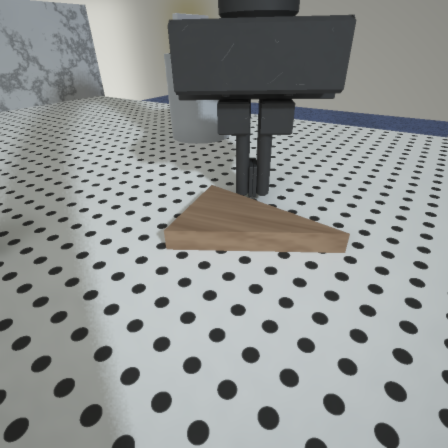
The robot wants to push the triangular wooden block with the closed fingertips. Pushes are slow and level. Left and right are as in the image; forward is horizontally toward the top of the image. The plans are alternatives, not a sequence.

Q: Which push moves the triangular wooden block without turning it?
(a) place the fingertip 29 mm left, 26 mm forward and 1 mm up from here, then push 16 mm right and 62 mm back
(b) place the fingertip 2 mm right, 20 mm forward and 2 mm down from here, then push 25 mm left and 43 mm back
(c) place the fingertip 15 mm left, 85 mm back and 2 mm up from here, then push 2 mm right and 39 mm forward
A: (c)

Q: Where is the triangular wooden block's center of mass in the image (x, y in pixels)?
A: [237, 222]

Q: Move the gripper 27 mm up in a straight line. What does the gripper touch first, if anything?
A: Nothing
